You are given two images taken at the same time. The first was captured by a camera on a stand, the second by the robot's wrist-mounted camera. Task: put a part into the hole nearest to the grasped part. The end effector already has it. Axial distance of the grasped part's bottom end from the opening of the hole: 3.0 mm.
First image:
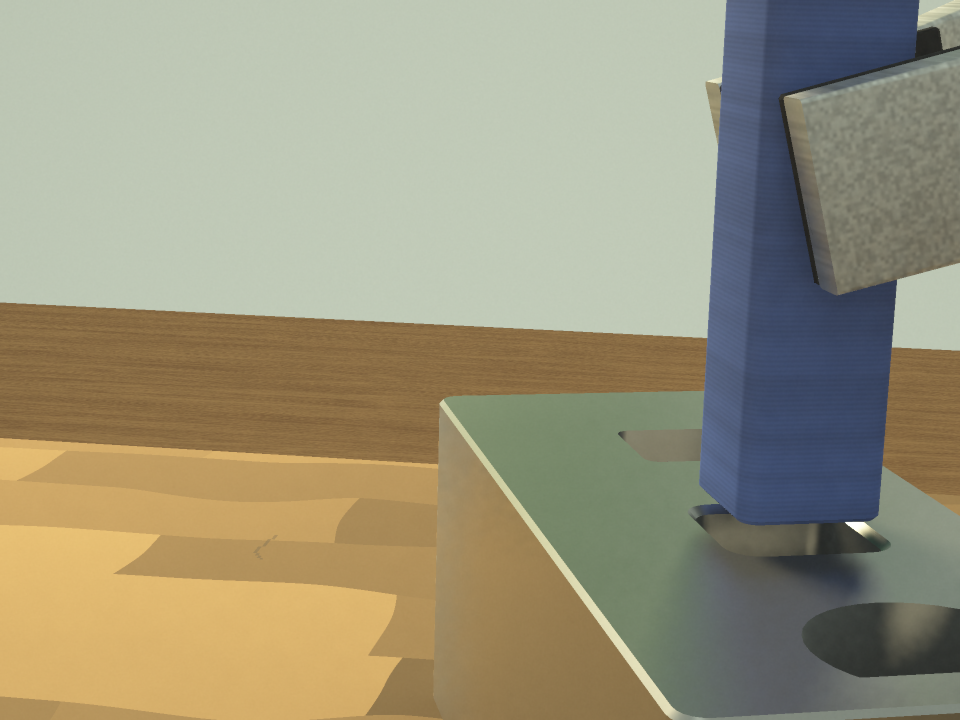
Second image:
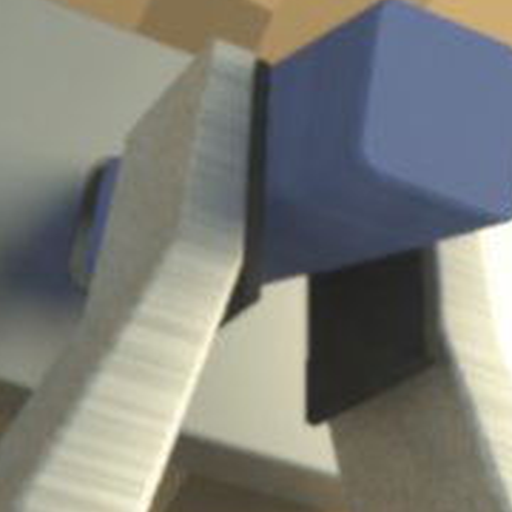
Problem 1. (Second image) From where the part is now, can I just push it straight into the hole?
Yes. It's lined up and straight, so push it straight in.

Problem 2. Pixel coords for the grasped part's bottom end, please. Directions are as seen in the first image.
[786, 502]

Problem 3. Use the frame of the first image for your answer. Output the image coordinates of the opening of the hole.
[786, 527]

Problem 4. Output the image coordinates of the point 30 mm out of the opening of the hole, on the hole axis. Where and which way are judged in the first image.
[803, 270]

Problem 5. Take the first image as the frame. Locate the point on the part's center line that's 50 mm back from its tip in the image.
[816, 62]

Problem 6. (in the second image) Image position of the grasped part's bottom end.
[150, 231]

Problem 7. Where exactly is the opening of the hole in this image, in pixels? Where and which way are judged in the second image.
[141, 237]

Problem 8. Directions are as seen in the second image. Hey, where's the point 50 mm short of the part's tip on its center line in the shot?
[349, 149]

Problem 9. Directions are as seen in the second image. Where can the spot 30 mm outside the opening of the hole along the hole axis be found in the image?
[241, 196]

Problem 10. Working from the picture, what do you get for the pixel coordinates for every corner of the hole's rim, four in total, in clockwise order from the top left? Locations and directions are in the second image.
[98, 157], [210, 196], [185, 319], [67, 281]

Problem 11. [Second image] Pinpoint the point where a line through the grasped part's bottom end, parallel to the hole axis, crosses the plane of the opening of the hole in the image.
[141, 235]

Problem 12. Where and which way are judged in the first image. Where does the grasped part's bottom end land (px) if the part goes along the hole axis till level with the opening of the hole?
[784, 527]
